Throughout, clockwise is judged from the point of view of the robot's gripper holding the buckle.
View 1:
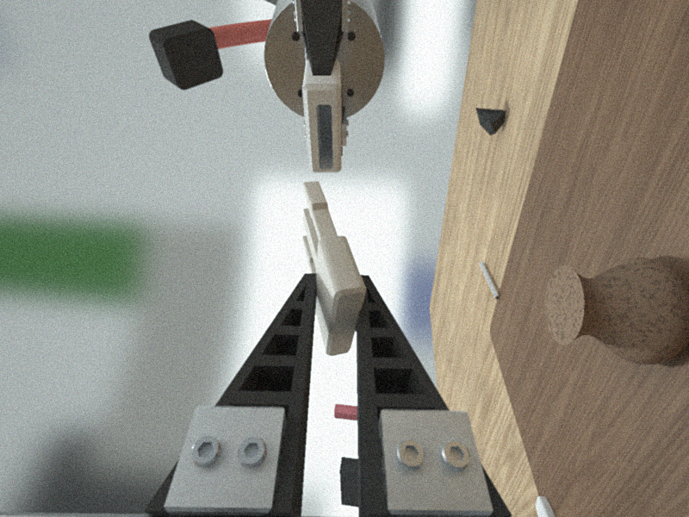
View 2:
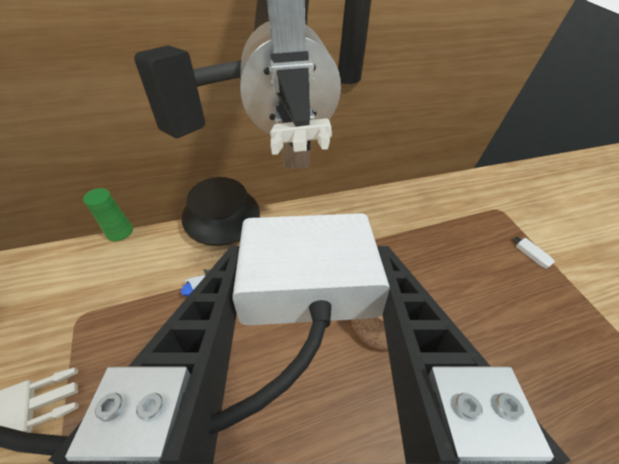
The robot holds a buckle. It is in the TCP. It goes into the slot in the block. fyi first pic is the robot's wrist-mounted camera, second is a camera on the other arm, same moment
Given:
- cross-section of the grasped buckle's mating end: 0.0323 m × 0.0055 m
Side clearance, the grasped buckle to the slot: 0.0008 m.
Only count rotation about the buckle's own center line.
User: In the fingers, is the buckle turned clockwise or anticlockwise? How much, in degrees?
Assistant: clockwise, 4°
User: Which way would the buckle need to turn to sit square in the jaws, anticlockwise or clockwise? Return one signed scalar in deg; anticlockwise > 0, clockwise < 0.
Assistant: 4
